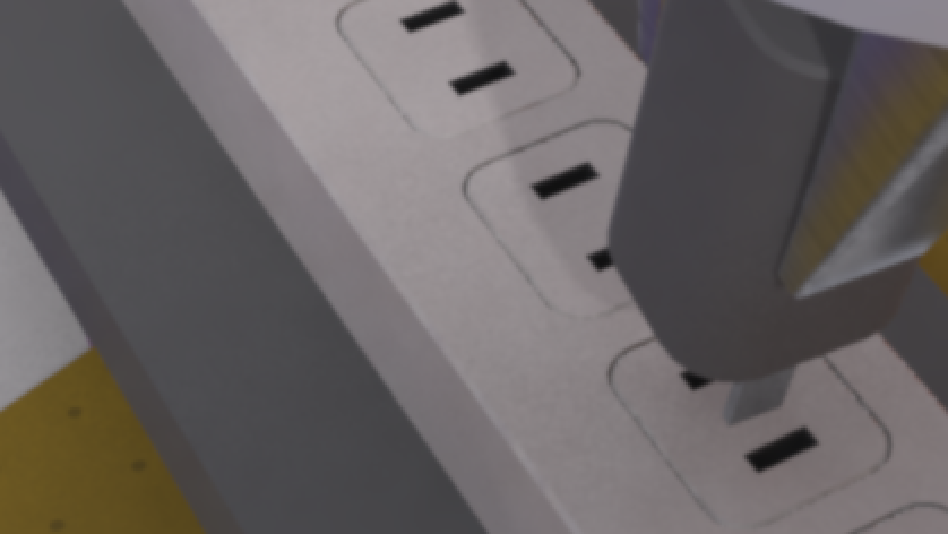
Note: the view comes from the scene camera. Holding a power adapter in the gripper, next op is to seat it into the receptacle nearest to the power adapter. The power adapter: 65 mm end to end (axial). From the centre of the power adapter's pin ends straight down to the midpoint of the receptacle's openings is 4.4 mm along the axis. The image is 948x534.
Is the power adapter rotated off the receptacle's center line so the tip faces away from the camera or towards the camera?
away
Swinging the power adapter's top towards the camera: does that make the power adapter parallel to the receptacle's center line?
no
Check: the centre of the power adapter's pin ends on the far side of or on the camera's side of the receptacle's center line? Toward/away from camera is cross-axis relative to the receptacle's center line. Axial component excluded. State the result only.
far side
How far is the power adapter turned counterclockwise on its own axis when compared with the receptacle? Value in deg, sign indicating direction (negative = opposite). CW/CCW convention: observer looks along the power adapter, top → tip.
-3
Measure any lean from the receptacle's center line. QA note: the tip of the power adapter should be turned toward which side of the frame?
Right
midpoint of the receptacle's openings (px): (748, 408)
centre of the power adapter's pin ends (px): (722, 364)
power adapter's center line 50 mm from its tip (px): (822, 63)
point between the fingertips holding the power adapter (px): (777, 151)
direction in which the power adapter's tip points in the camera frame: [-0.19, 0.60, 0.78]
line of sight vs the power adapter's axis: 34°
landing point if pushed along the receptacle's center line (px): (720, 391)
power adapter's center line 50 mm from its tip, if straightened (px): (739, 1)
